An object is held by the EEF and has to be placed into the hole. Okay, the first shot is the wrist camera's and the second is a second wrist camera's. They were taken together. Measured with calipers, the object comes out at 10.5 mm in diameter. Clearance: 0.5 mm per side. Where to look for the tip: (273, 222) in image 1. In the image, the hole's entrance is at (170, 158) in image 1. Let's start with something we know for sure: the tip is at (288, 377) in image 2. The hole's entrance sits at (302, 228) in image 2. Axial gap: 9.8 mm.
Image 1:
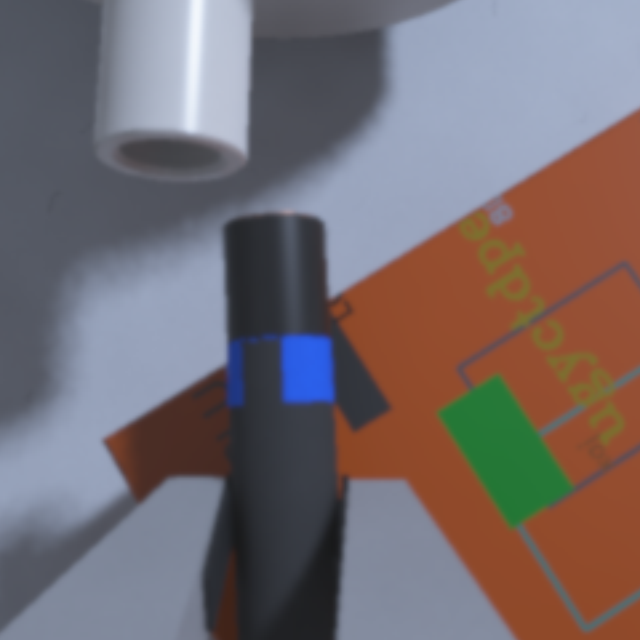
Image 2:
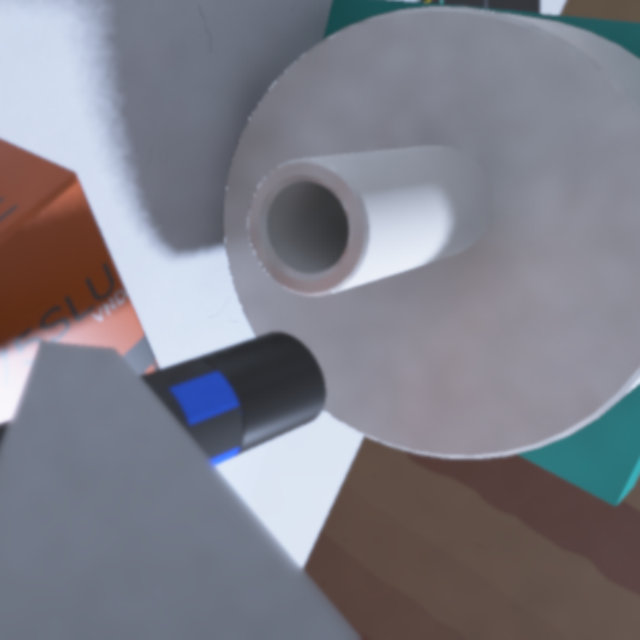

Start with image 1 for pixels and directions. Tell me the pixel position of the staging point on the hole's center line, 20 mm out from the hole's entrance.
(161, 334)
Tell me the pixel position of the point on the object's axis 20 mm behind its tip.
(282, 419)
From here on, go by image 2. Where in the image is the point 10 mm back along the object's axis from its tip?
(222, 403)
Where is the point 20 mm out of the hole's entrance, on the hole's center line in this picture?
(187, 252)
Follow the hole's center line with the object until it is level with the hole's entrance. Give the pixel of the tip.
(338, 356)
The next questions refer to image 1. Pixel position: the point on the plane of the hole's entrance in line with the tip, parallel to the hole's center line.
(276, 130)
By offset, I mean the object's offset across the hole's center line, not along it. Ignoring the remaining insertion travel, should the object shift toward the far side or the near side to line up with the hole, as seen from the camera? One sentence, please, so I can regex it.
It should shift toward the far side.
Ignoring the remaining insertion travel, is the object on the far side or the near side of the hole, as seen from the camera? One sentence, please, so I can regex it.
It is on the near side.
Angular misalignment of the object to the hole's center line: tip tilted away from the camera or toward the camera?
toward
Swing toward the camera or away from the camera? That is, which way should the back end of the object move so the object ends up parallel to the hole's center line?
toward
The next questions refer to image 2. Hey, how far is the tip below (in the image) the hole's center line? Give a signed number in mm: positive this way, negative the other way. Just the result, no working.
16
